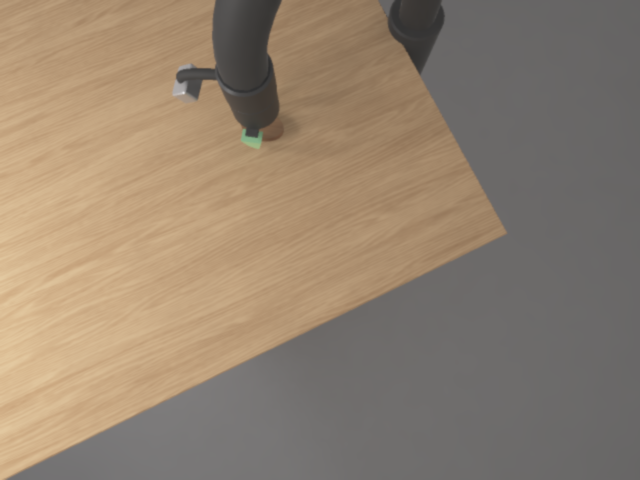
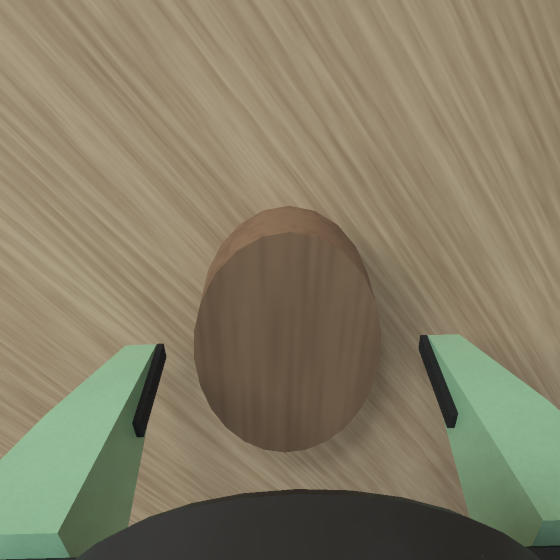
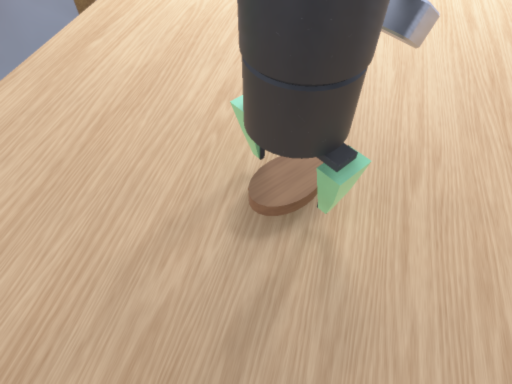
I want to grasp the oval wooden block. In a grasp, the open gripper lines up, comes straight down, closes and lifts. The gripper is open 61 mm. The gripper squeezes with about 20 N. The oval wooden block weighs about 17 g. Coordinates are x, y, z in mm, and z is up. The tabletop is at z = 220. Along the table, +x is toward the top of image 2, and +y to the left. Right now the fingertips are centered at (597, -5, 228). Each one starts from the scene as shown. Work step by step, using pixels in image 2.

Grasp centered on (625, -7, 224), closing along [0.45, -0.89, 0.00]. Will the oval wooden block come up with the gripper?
Open fingertips: (183, 287) and (437, 174)
Their height above the table: 4 mm
Way in: clear.
The fingers overlap it by 9 mm from their tips.
They meet a corner or a slope.
That's too steep for friction to hold.
Answer: No.

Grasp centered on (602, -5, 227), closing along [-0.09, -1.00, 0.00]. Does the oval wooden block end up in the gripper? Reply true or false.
Open fingertips: (162, 317) and (418, 335)
Their height above the table: 7 mm
Way in: clear.
The fingers overlap it by 5 mm from their tips.
Width at the pads: 42 mm
Once gripped, the pads press on it about 5° from head-on.
Weight: about 17 g
Center of mass: (286, 343), 6 mm horizontally from the middle of where it's gripped
The pads can hold that.
Answer: true

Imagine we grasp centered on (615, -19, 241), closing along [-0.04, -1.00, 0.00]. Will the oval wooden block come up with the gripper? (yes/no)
Open fingertips: (210, 314) and (517, 324)
Their height above the table: 21 mm
Way in: clear.
Between the pads: nothing. They close 9 mm short of it.
Answer: no
